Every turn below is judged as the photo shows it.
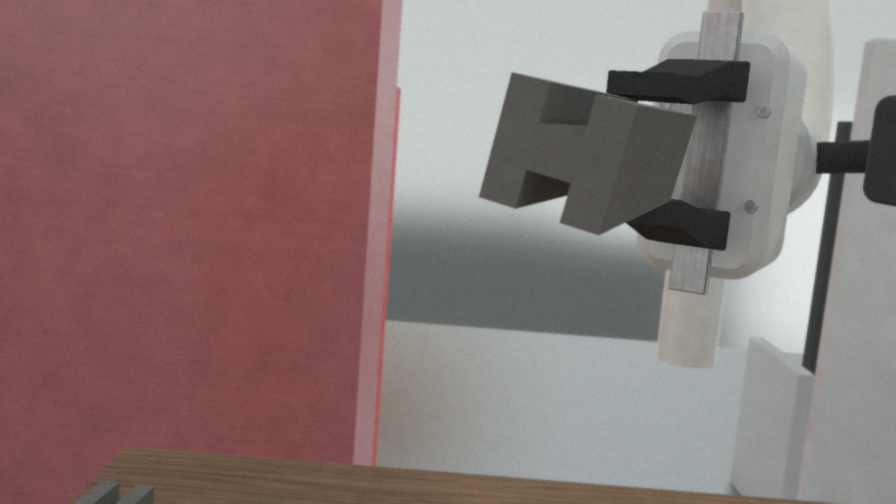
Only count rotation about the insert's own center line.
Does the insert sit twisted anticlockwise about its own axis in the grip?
No
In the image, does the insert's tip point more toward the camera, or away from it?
Toward
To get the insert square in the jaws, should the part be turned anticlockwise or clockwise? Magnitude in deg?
Anticlockwise, 11°
